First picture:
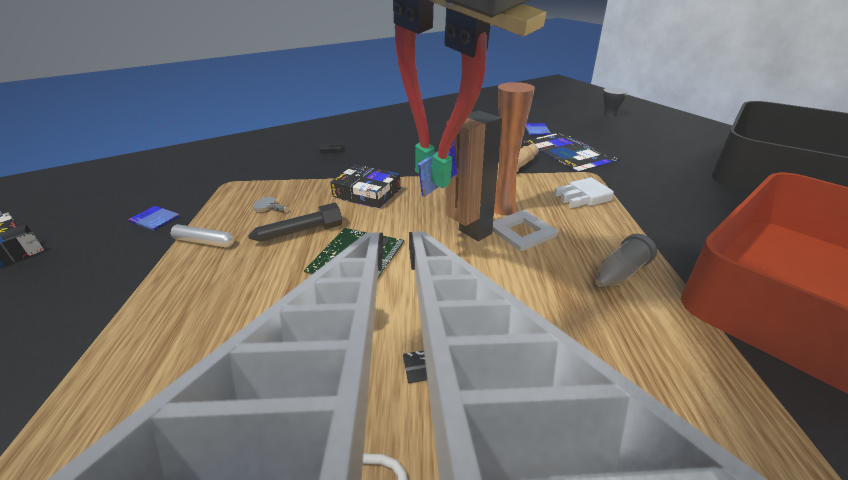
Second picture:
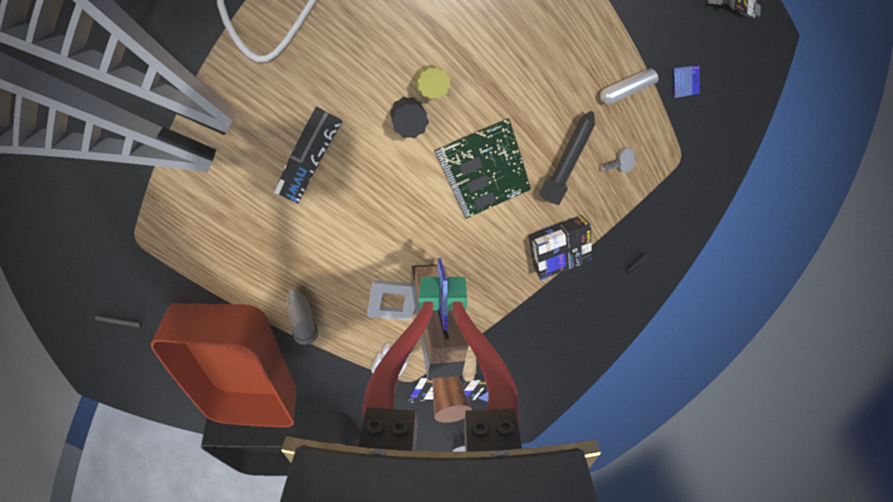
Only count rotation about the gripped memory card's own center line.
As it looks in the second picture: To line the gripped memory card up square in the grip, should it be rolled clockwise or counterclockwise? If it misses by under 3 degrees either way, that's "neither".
Clockwise

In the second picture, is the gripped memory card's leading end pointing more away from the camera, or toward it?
Away
